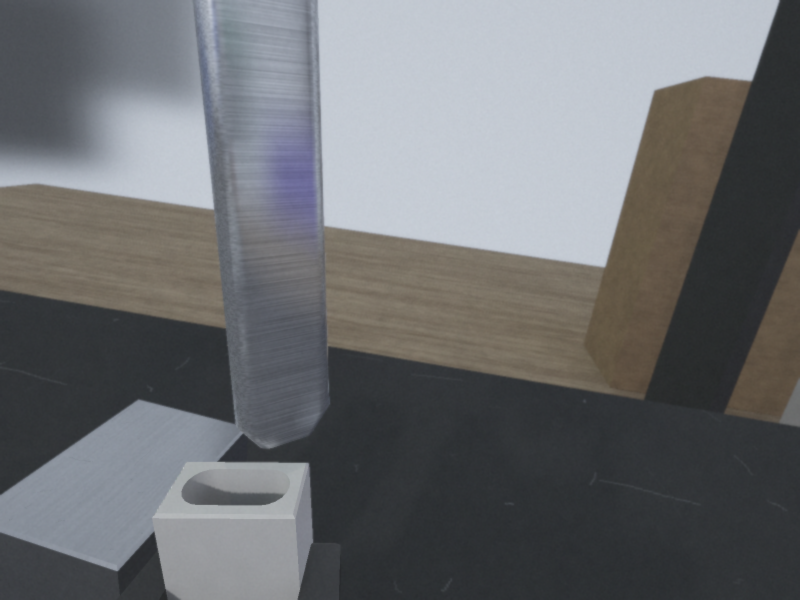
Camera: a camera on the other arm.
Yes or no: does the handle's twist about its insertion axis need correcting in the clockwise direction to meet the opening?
Yes

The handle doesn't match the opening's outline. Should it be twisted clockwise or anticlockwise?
clockwise

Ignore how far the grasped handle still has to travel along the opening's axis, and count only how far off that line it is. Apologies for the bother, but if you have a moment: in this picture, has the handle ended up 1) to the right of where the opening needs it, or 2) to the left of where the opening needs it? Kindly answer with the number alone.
1

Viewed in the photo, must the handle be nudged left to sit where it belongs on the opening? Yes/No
Yes
